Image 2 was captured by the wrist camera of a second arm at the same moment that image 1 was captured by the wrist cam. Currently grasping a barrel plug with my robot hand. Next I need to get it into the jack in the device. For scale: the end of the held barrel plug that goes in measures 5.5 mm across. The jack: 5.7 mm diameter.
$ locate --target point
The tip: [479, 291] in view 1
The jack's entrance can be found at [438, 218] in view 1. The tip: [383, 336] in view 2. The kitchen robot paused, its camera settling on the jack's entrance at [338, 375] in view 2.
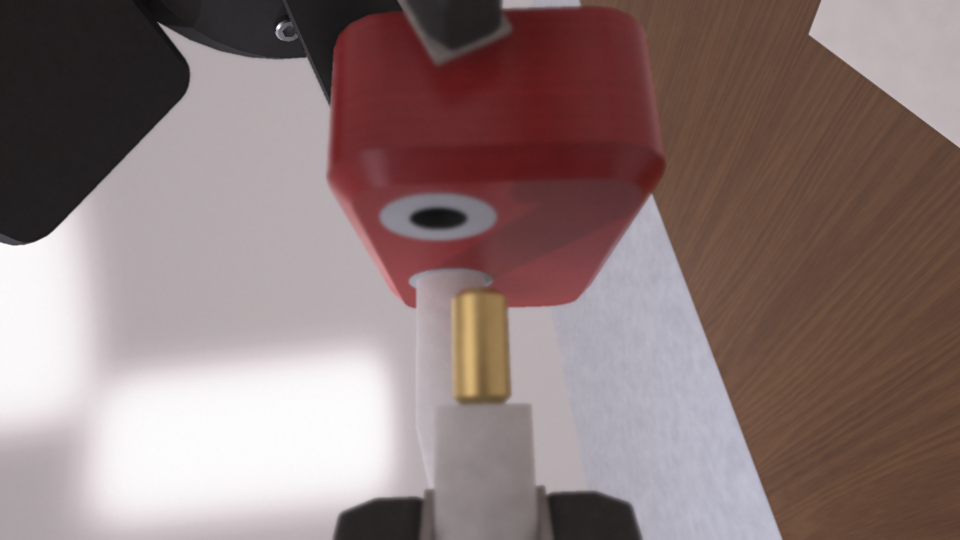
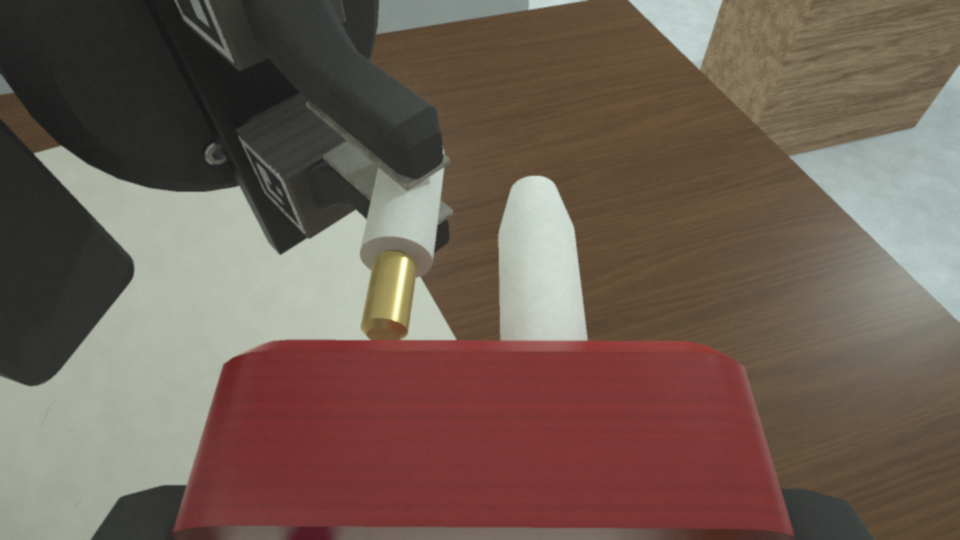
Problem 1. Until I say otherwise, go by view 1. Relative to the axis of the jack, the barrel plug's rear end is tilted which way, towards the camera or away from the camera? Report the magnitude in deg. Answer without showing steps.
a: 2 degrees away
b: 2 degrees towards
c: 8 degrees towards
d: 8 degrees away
a
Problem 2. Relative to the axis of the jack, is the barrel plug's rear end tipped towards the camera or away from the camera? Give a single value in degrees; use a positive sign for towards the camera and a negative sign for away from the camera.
-2
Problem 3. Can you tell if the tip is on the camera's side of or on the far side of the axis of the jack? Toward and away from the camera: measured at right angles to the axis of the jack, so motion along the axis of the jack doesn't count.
Far side
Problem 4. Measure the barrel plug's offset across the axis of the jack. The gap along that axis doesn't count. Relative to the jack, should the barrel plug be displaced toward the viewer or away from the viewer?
Toward the viewer
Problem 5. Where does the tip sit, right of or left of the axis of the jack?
Right
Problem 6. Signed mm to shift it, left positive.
4 mm
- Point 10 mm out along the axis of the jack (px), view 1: [439, 319]
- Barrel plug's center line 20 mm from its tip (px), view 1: [485, 509]
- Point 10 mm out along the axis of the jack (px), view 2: [351, 293]
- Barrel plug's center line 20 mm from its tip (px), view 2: [405, 205]
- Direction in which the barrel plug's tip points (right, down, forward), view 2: [-0.05, 0.82, -0.57]
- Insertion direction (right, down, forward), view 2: [-0.01, 0.82, -0.58]
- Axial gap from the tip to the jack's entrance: 7 mm
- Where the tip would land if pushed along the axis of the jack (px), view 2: [376, 390]
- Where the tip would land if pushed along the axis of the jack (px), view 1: [477, 230]
